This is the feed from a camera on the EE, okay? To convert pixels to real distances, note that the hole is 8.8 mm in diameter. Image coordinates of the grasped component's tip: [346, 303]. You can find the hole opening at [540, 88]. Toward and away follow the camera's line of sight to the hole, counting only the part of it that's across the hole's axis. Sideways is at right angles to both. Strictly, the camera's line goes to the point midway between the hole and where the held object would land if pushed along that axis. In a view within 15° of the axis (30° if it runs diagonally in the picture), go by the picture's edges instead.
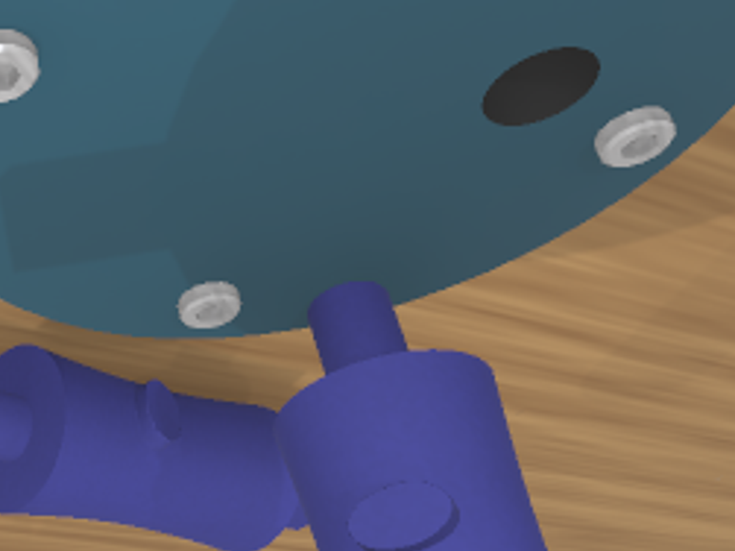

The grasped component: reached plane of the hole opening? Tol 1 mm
Yes
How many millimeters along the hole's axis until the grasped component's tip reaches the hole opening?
0.2 mm
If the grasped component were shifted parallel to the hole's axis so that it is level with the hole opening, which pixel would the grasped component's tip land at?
[346, 301]
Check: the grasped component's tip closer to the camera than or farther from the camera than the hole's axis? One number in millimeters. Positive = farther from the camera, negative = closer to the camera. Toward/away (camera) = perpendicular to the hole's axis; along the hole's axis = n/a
21.7
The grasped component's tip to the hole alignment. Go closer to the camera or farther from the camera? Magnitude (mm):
Closer, 21.7 mm
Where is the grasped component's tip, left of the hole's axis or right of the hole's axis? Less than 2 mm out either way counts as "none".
Left
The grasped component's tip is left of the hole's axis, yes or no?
Yes
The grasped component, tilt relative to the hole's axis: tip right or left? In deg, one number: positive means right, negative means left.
0
